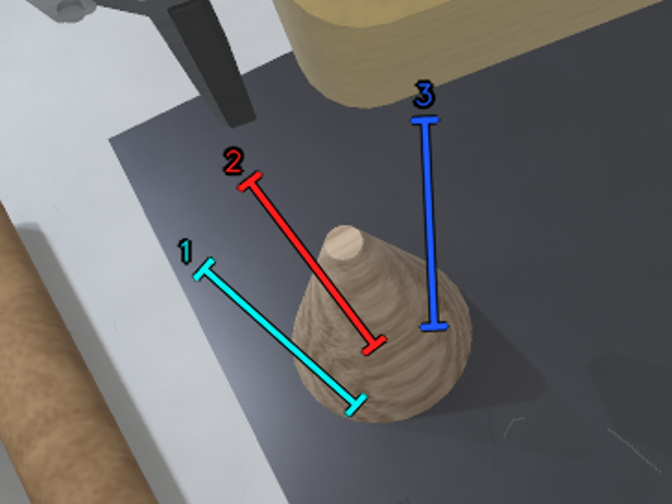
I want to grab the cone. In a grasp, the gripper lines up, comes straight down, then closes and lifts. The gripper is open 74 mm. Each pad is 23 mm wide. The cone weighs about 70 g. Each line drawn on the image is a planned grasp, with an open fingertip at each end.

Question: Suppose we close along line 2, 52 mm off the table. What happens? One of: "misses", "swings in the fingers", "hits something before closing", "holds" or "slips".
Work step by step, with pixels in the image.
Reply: Open fingertips: [249, 181] and [374, 345]
Way in: clear.
The fingers overlap it by 31 mm from their tips.
Width at the pads: 31 mm
Once gripped, the pads press on it about 20° from head-on.
Weight: about 70 g
Center of mass: [372, 312], 6 mm horizontally from the middle of where it's gripped
The pads can hold that.
Answer: holds
